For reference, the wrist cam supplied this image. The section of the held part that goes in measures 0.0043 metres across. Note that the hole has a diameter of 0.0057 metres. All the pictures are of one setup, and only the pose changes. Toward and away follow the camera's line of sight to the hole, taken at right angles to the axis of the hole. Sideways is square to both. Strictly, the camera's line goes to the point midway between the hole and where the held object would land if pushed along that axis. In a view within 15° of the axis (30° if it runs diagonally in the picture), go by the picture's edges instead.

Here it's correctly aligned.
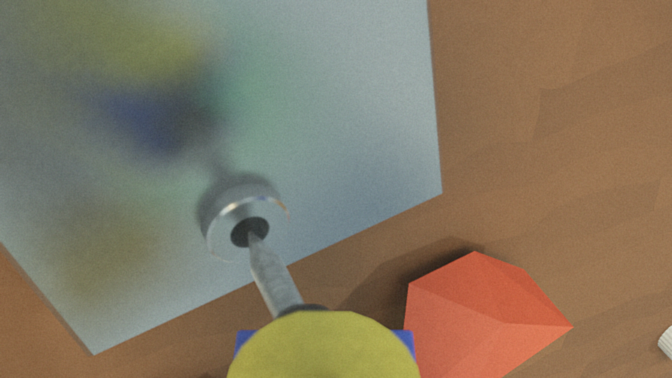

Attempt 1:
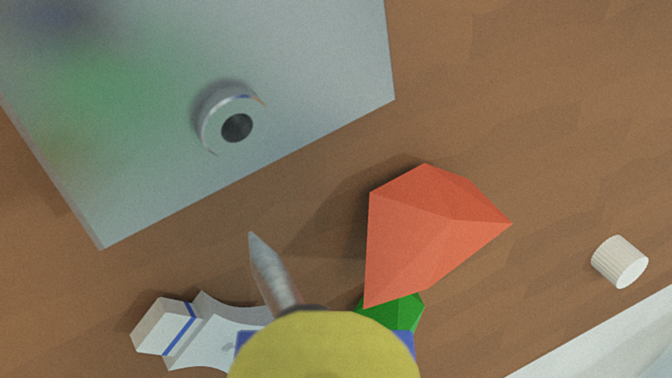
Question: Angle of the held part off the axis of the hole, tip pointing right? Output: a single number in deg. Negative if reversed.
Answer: 5
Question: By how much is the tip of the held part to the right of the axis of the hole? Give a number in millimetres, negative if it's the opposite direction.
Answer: -7

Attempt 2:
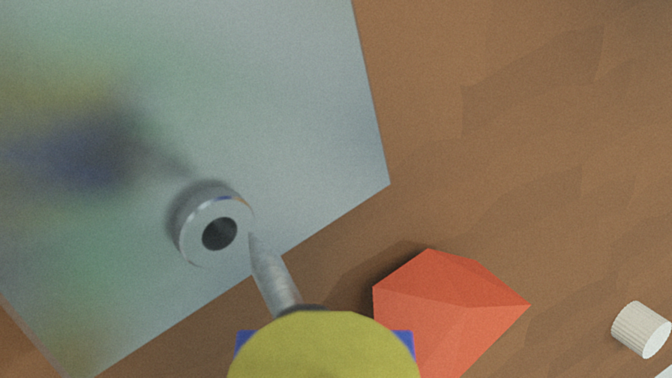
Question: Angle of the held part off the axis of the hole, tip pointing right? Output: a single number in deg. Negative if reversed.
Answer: 12
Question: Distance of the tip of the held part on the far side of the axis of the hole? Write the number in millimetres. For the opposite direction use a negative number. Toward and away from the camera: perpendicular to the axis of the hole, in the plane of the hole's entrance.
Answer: -1
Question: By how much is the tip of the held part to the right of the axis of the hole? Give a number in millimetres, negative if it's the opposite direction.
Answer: 3

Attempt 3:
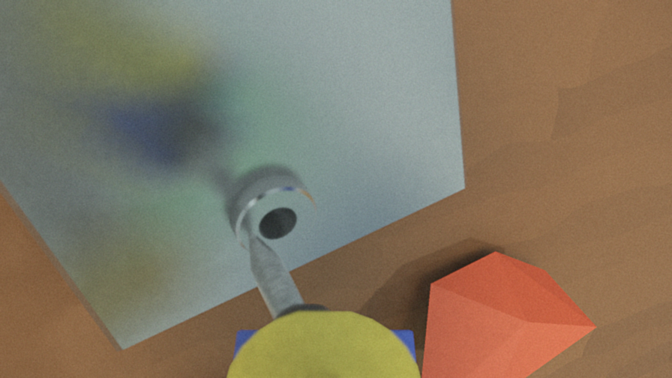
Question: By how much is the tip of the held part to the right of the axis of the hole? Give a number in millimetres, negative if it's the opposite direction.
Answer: -4

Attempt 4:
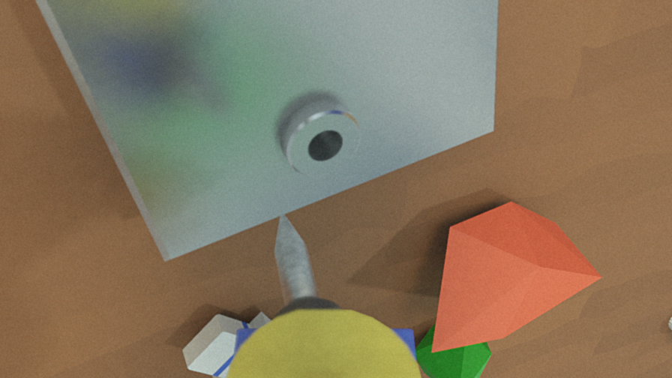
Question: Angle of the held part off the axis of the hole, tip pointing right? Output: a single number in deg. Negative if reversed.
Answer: 10
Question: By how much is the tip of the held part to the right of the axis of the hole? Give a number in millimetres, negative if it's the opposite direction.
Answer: -10

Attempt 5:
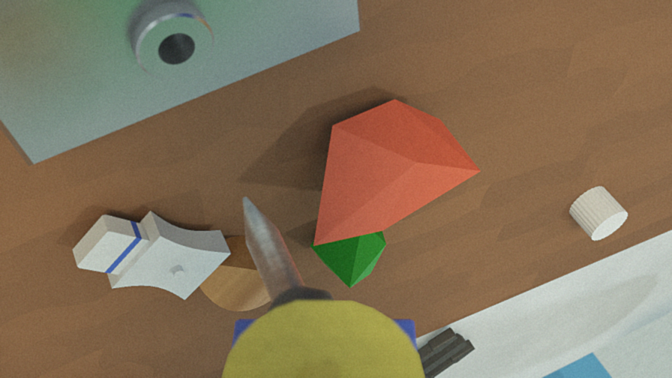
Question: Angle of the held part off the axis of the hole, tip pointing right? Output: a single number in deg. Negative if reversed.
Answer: 2
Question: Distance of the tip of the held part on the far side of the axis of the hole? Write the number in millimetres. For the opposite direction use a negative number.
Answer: 3

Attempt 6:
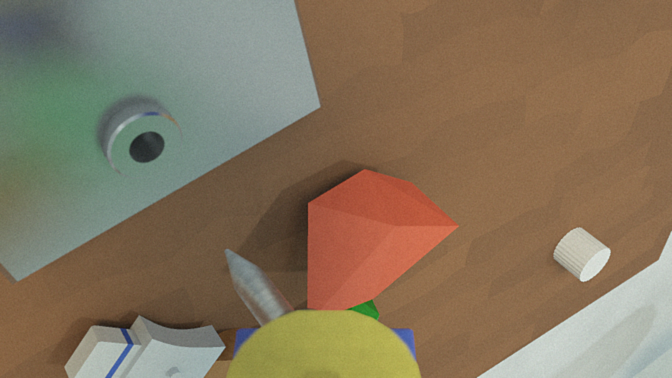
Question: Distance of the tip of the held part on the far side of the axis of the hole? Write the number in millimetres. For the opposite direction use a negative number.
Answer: 4
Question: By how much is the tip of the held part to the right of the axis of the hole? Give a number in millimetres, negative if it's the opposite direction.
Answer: 0

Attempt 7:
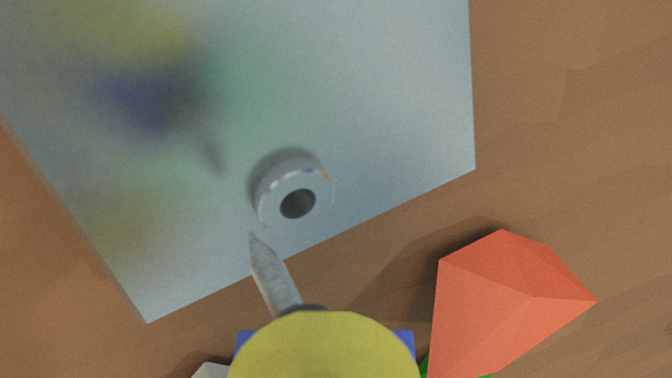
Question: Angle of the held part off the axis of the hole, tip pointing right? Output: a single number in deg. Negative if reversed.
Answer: 0
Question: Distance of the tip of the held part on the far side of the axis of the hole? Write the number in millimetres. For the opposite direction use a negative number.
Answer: -3
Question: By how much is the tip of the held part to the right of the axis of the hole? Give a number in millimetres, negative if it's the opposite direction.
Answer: -8
